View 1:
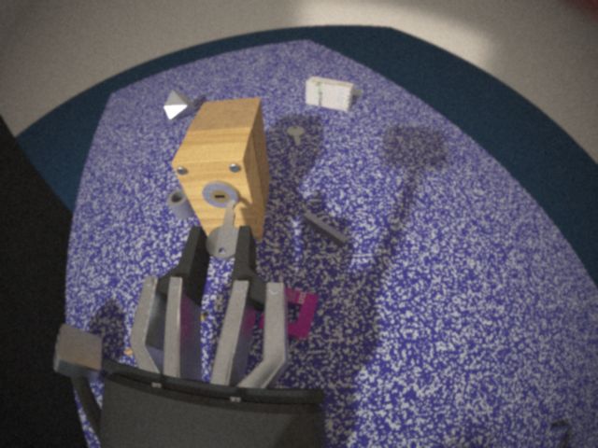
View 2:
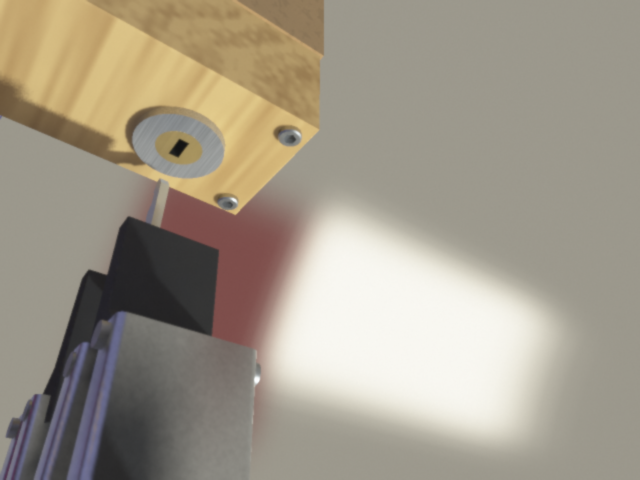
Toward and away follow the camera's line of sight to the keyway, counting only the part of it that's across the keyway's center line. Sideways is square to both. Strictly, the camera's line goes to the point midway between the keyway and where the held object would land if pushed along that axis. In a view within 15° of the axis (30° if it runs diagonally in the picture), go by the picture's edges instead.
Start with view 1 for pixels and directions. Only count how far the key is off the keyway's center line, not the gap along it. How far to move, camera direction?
4 mm away from the camera.
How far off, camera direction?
4 mm too close to the camera.
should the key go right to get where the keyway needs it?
no
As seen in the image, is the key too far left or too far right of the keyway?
Too far right
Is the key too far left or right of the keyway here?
right
